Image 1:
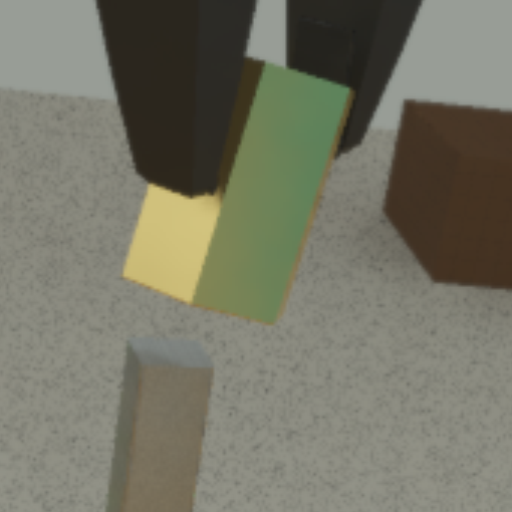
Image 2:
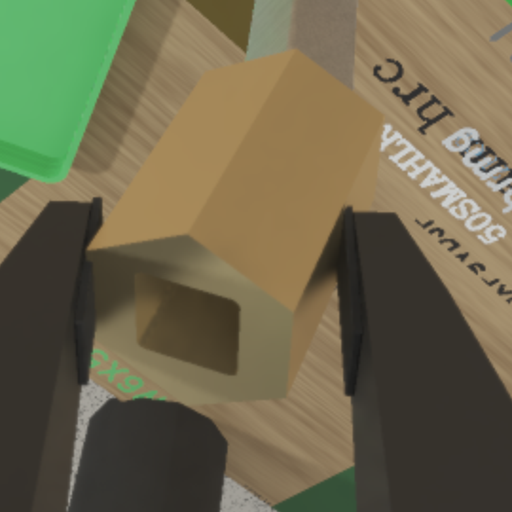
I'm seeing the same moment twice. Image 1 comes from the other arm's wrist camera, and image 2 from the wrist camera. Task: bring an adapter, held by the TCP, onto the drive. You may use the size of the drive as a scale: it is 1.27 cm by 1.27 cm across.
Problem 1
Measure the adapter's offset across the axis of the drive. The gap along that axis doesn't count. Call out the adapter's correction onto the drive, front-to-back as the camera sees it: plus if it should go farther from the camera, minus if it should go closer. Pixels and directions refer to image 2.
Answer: +5.2 mm

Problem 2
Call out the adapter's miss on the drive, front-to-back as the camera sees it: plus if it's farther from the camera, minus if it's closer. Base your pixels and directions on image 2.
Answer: -5.2 mm

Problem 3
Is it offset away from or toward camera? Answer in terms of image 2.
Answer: Toward

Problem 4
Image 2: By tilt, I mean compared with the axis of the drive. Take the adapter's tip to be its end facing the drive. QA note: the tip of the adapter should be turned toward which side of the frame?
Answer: Left

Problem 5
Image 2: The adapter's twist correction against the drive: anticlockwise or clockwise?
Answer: The twist correction is clockwise.

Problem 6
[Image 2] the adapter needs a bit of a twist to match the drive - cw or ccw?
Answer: cw
